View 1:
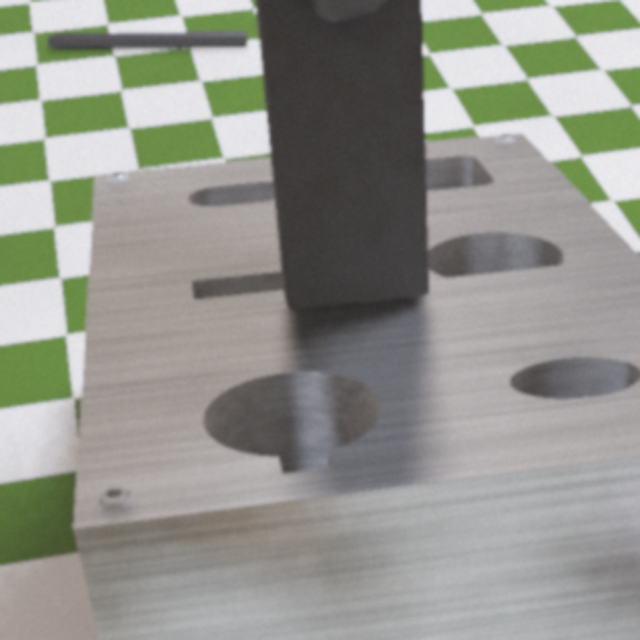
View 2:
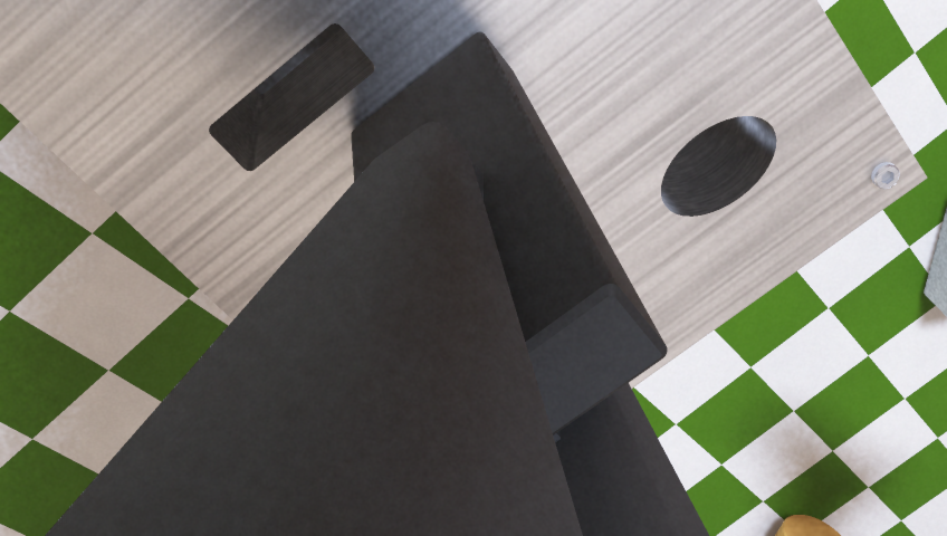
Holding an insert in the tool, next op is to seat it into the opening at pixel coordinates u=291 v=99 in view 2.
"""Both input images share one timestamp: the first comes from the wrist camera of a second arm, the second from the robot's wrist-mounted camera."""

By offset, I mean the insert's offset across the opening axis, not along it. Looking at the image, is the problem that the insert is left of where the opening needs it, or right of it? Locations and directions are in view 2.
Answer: It's right of it.

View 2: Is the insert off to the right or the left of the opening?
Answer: It's off to the right.

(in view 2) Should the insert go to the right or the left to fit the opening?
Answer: It should go to the left.

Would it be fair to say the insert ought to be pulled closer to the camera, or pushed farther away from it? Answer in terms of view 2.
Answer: pulled
